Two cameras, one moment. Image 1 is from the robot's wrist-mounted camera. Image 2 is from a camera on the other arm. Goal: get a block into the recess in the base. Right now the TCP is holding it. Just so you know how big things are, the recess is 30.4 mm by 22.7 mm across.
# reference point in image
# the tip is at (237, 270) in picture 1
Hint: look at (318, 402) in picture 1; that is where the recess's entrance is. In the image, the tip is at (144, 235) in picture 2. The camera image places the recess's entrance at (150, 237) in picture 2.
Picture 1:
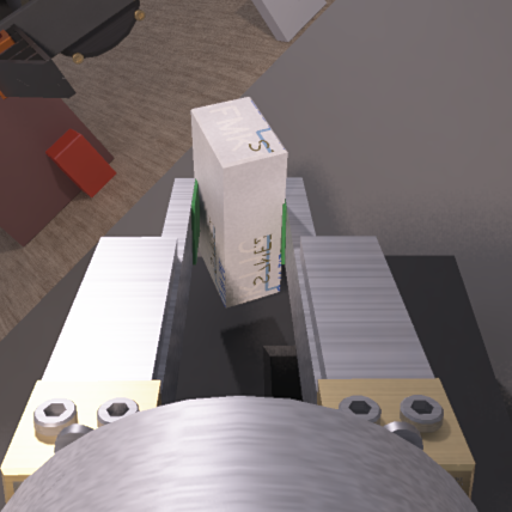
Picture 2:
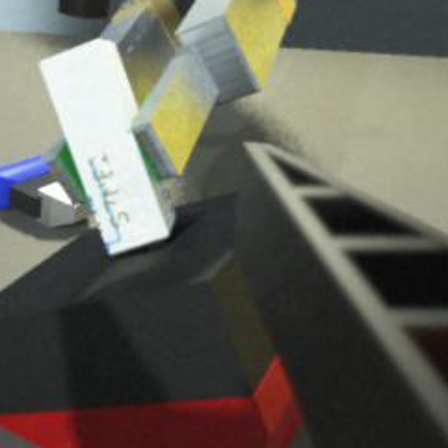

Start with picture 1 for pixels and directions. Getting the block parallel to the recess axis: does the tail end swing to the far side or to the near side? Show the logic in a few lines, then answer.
If it were straight, the block would be seen about 43° from end-on
It's seen about 41° from end-on
Its tail end leans 43 - 41 = 2° to the near side, so its tip points to the far side
=> far side
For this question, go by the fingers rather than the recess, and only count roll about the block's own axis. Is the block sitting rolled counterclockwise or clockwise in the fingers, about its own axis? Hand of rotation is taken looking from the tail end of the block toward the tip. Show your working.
Across its tip, its midline runs from (213, 277) to (261, 263)
Square in the fingers, that would run from (211, 270) to (263, 270)
So it's rolled about 21° counterclockwise
=> counterclockwise
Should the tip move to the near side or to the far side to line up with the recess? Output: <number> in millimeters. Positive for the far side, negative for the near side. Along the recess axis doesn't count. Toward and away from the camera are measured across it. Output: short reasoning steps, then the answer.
Picture 1: tip at (237, 270), recess at (318, 402)
Picture 2: tip at (144, 235), recess at (150, 237)
Let g be the gap along the axis, d the offset away from picture 1's camera, and s the offset to the right in picture 1
s ≈ -22.8 mm
In picture 1 it looks 31.0 mm out along the axis: 0.55 g + 0.83 d + 0.09 s = 31.0
In picture 2 it looks 0.9 mm out along the axis: 0.98 g - 0.17 d + 0.12 s = 0.9
Solving: g = 9.5 mm, d = 33.5 mm
=> -33.5
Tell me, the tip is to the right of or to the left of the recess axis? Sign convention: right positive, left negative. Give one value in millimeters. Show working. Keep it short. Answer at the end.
Tip at (237, 270), recess at (318, 402)
Gap along the axis ≈ 9.7 mm
Pushed straight in, it lands at (237, 293)
Its miss has a component of 85.4 px left
Scale that way ≈ 3.74 px/mm
Offset = 85.4 / 3.74 = 22.8 mm
=> -22.8
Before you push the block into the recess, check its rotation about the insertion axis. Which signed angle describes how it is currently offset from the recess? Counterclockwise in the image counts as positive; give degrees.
+21°
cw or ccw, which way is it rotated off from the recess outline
ccw
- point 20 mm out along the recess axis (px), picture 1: (324, 352)
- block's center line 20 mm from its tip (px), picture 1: (237, 219)
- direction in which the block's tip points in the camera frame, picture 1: [-0.01, 0.77, 0.64]
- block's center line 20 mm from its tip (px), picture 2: (118, 162)
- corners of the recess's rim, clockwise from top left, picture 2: (98, 262), (141, 228), (200, 213), (161, 248)
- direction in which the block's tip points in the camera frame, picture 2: [0.35, 0.94, 0.07]
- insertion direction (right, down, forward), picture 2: [0.36, 0.93, 0.10]
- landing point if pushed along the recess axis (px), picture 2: (158, 270)
